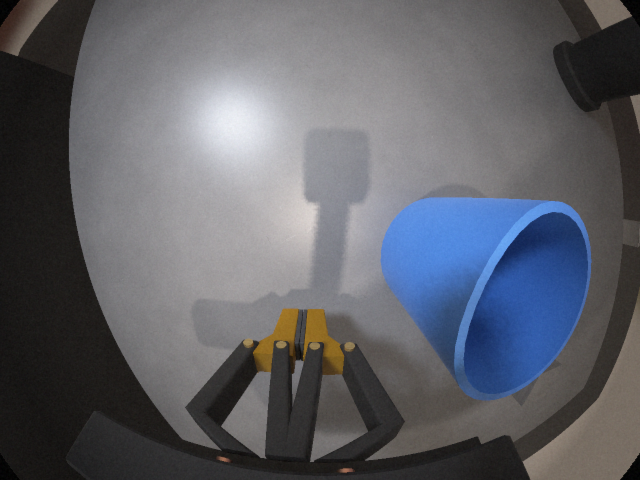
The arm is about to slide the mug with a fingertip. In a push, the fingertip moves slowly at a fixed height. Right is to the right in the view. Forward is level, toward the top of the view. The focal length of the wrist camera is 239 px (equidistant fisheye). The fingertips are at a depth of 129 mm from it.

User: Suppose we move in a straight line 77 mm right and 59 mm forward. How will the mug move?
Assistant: It slides, and turns clockwise by about 35° (seen from above).

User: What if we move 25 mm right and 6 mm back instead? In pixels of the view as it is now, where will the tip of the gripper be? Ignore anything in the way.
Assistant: (347, 327)
